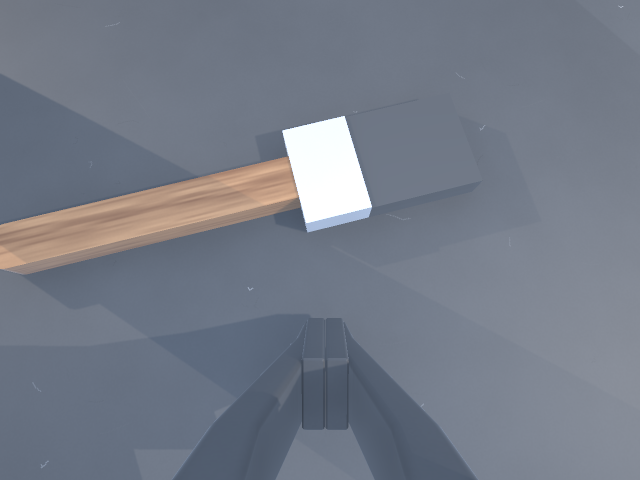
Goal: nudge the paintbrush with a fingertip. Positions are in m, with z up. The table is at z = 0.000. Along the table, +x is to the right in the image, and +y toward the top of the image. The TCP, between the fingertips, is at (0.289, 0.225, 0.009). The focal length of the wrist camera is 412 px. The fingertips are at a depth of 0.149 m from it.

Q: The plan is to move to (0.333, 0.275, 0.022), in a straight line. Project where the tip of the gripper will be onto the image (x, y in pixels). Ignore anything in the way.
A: (447, 202)

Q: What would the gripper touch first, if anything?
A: Nothing
